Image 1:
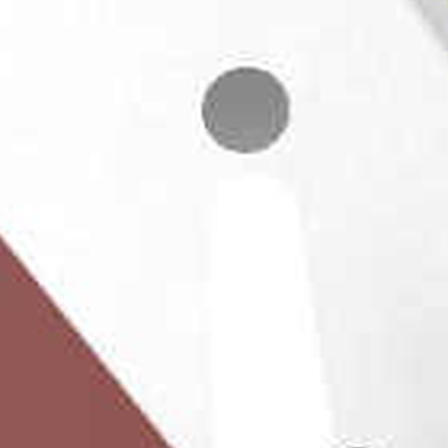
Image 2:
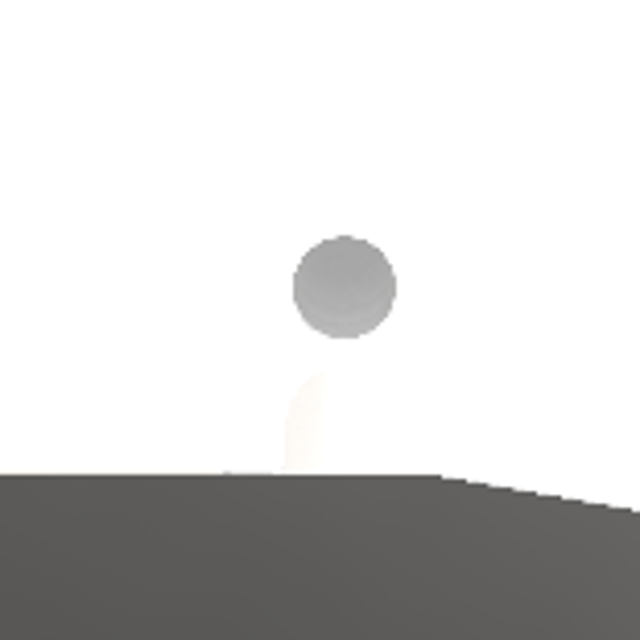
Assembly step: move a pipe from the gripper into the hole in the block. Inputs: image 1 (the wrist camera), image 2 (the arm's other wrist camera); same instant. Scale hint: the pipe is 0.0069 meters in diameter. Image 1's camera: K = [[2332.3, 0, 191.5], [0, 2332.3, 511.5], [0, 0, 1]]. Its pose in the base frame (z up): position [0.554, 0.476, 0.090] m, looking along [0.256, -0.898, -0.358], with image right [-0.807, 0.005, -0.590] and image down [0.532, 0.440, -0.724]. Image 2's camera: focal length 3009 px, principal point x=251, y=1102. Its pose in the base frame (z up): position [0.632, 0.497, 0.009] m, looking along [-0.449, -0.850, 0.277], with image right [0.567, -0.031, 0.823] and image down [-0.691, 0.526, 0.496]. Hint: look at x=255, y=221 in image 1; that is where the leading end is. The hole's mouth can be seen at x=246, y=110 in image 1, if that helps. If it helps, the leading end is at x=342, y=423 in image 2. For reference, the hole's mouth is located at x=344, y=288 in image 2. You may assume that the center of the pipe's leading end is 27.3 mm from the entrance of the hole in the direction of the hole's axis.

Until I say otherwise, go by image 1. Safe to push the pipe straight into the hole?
Yes. It's lined up and straight, so slide it straight in.
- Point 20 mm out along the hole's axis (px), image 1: x=253, y=188
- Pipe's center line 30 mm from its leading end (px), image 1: x=272, y=392
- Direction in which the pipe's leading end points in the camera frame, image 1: [-0.01, -0.44, 0.90]
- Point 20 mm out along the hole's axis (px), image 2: x=342, y=383
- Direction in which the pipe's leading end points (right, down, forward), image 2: [0.04, -0.52, 0.85]
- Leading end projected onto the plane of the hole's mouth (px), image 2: x=344, y=288
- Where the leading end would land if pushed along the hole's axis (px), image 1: x=245, y=110
